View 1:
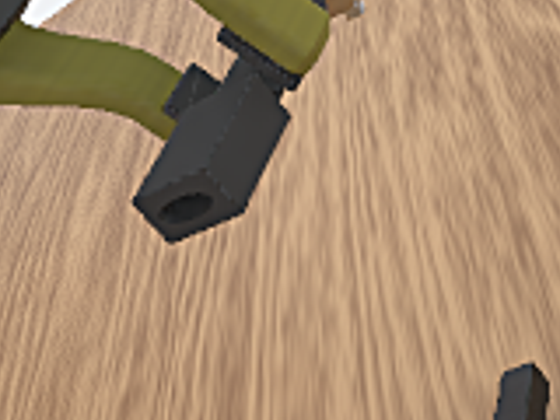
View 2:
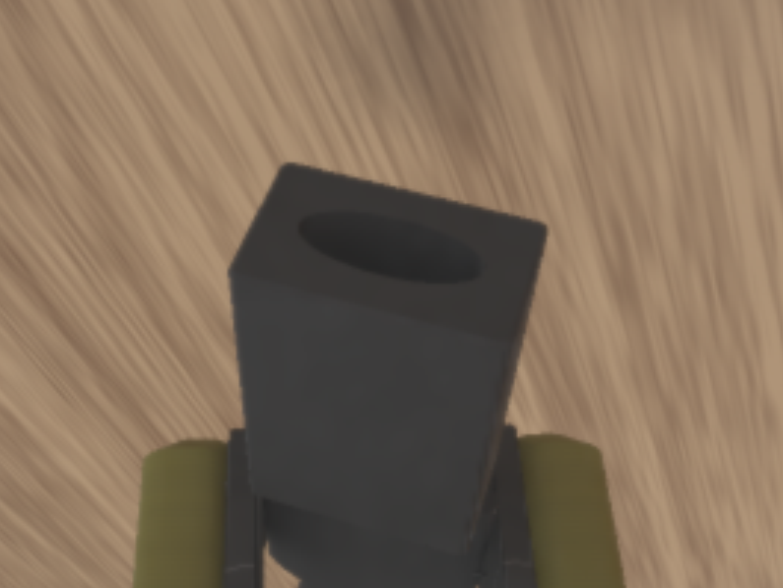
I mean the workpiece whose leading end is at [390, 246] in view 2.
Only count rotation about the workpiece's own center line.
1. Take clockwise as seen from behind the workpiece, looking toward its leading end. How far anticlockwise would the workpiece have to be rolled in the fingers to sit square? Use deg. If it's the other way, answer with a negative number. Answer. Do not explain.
-20
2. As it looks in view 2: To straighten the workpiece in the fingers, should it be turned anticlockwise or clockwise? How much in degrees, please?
Anticlockwise, 20°
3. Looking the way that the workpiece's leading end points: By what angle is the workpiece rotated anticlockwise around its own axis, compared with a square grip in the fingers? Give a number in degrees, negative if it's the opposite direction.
20
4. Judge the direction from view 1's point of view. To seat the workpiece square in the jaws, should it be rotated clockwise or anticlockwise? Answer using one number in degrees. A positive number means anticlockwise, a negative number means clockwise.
20
